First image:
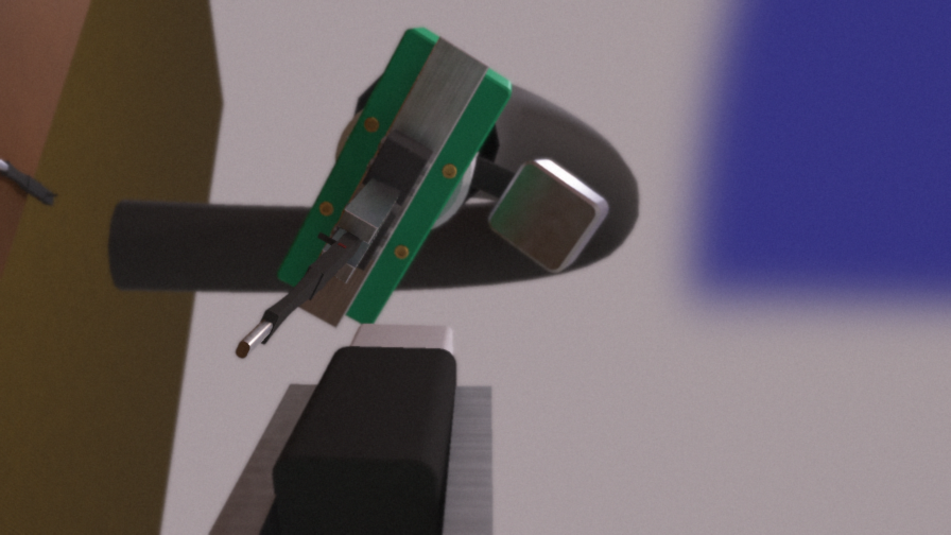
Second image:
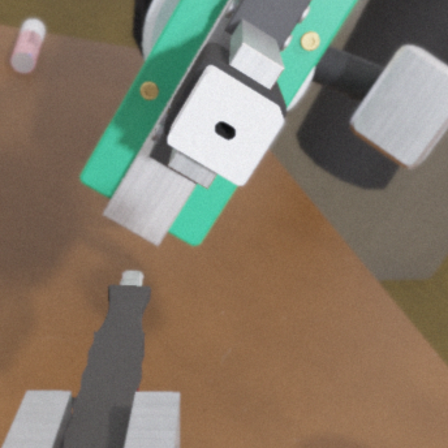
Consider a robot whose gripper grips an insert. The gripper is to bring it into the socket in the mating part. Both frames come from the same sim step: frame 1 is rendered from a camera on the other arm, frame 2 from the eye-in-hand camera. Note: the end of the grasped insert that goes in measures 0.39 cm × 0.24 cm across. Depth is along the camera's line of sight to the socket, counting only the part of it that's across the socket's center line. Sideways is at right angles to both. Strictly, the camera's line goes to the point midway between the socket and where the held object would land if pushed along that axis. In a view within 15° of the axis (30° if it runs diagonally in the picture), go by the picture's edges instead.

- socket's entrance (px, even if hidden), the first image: (406, 371)
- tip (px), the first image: (242, 350)
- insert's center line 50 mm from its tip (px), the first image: (333, 259)
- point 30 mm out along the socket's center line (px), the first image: (427, 301)
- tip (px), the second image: (132, 276)
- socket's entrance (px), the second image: (225, 130)
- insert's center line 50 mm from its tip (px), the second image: (110, 390)
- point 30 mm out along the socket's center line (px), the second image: (225, 171)
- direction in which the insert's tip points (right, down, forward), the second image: [-0.04, -0.26, 0.96]
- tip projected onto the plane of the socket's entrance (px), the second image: (137, 259)
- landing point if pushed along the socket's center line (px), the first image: (223, 374)

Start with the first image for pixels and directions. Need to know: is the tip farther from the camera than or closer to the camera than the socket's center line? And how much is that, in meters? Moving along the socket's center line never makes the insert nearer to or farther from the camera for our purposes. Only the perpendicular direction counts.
farther, 0.0166 m

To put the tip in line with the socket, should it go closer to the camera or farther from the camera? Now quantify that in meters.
closer, 0.0166 m

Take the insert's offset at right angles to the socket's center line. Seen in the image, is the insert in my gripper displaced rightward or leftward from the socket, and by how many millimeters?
Leftward, 26.1 mm

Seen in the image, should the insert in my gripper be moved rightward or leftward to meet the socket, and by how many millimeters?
Rightward, 26.1 mm

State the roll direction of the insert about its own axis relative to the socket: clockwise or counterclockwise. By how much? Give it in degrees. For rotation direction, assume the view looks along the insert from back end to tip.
counterclockwise, 29°

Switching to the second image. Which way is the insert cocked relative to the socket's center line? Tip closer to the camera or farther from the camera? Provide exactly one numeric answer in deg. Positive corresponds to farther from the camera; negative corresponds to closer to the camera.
5
